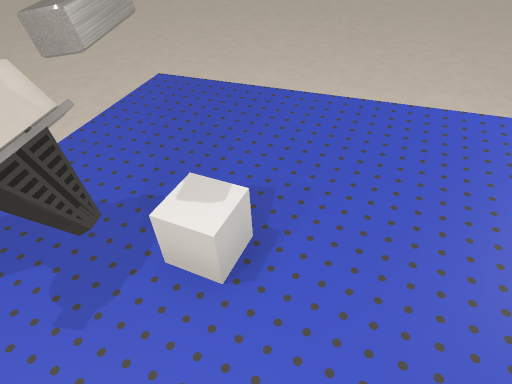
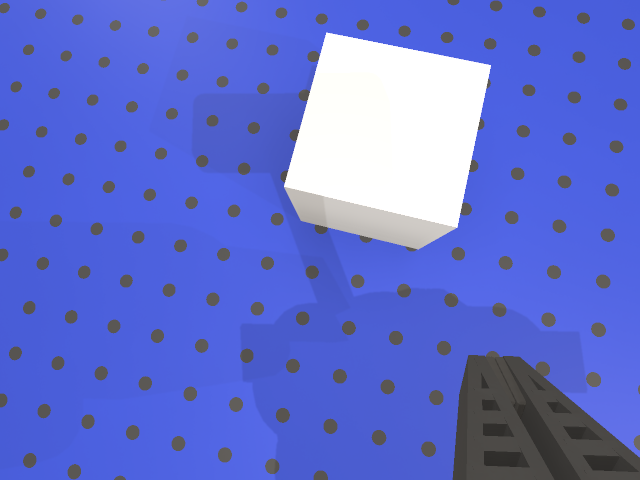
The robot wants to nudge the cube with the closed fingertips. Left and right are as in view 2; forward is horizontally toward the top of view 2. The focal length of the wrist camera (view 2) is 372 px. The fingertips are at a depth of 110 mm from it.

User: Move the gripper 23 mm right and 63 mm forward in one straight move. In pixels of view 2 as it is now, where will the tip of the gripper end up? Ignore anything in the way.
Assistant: (550, 168)

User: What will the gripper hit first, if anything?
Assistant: Nothing
